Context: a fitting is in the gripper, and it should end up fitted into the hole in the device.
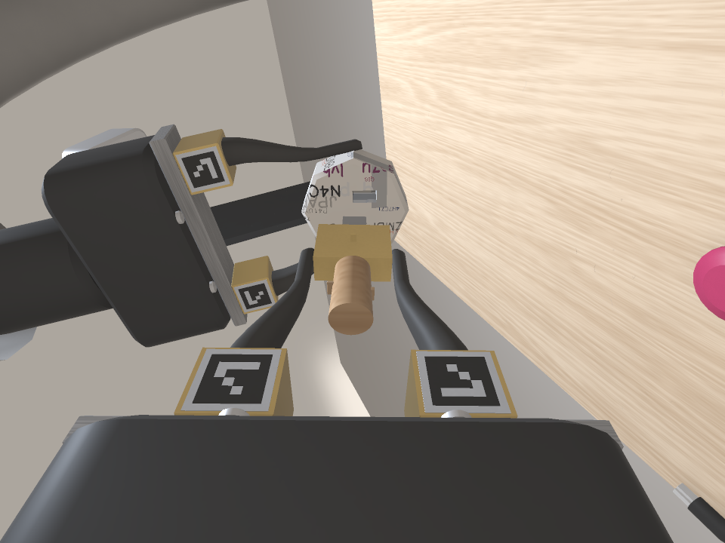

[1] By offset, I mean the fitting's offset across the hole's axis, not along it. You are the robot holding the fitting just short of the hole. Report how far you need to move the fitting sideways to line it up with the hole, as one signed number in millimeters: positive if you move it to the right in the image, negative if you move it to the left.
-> +4 mm
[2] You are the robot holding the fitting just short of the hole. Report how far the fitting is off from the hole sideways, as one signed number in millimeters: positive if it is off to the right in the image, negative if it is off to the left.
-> -4 mm
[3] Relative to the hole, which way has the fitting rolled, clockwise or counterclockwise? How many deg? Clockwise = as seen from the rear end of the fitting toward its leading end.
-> 2.2° clockwise
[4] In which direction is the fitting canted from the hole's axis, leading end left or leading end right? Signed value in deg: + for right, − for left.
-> +0.4
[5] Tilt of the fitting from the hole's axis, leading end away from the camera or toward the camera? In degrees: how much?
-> 2.7° toward
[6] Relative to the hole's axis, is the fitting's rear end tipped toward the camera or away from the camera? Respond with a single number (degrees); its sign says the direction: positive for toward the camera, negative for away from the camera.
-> -2.7
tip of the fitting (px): (354, 221)
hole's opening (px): (364, 196)
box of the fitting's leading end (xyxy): [343, 216, 365, 226]
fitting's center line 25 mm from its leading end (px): (353, 260)
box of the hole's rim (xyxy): [352, 190, 376, 202]
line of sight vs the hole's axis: 23.9°
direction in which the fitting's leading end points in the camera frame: [0.00, -0.60, 0.80]
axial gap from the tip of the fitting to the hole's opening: 22 mm
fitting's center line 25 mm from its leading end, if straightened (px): (353, 257)
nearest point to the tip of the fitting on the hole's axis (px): (364, 221)
